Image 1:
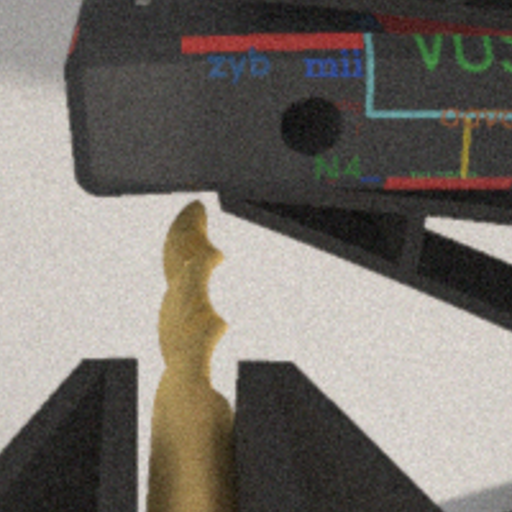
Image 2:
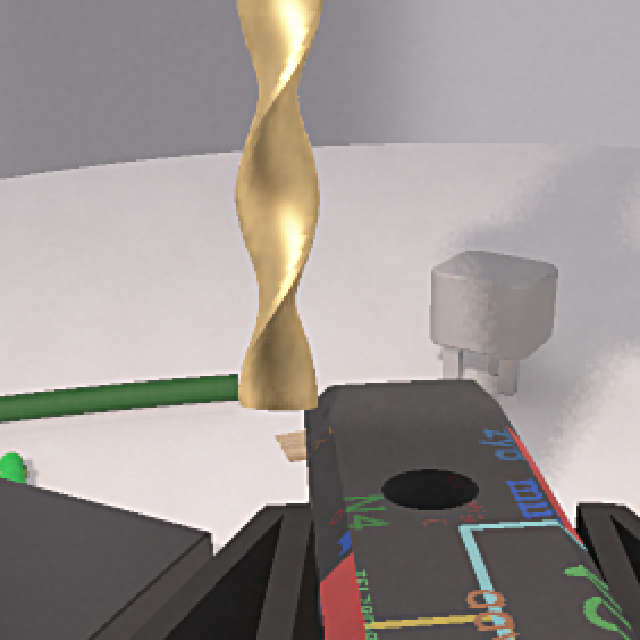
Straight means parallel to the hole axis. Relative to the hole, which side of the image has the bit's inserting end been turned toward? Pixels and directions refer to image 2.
Left

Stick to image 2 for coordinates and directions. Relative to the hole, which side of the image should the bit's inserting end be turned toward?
Right

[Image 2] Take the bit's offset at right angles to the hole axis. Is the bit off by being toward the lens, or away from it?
Away from the lens, 10.8 mm.

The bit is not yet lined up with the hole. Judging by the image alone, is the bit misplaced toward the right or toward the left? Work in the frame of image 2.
Toward the left

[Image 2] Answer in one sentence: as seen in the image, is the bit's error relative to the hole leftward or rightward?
Its error is leftward.

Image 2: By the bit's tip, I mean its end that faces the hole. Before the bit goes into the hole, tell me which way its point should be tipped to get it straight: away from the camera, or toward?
Away

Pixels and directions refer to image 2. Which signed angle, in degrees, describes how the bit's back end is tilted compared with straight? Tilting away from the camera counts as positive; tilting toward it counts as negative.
+2°
